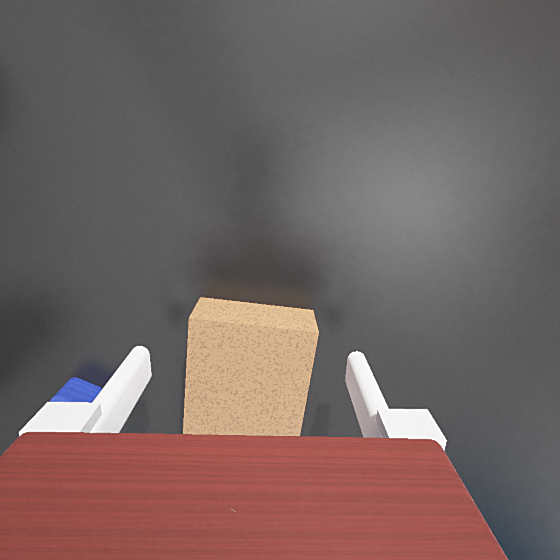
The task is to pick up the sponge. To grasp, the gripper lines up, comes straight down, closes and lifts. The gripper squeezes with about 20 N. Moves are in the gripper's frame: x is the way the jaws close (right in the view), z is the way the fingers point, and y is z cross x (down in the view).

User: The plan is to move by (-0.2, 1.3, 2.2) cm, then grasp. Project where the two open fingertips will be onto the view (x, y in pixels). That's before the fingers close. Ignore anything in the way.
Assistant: (161, 363) and (333, 367)

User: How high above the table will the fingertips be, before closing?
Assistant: 1.0 cm

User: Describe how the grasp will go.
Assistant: It's held firmly, and lifts cleanly.
